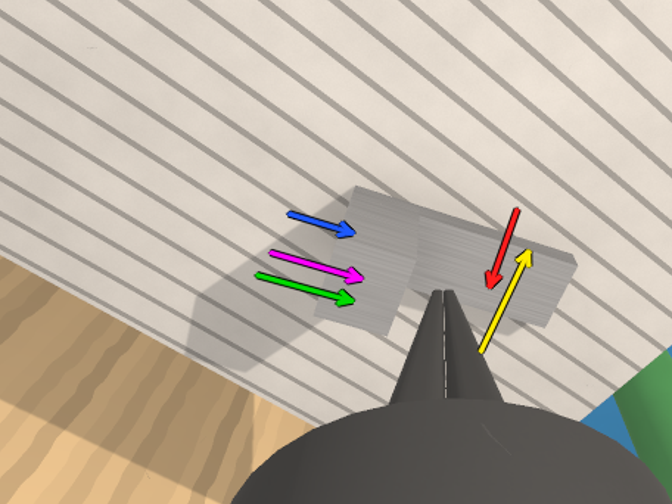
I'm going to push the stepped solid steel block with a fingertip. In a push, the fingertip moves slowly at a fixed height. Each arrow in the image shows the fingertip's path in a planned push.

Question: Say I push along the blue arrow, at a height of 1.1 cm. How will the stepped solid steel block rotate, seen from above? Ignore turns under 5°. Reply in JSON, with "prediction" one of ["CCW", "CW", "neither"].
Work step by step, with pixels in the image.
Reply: The push goes from (289, 213) to (351, 232).
In the image, it goes mostly right.
The center of mass is at (413, 261). Projected to the push's height, it's at (414, 251).
The push's line passes through the center of mass.
Pushing right, through the center of mass, slides it with almost no turn.
Answer: {"prediction": "neither"}
